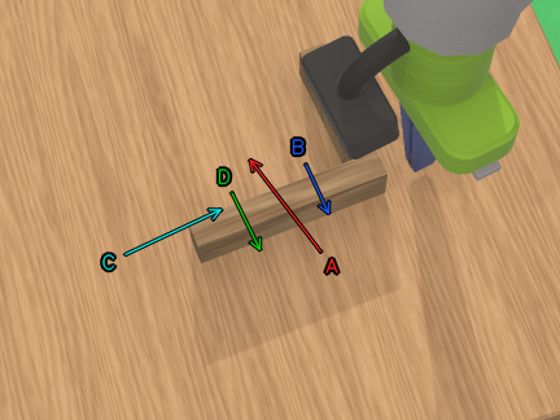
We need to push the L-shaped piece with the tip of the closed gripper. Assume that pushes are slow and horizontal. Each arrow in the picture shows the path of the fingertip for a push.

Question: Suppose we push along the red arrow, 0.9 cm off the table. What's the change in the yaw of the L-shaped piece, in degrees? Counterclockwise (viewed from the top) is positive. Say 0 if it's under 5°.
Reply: -35
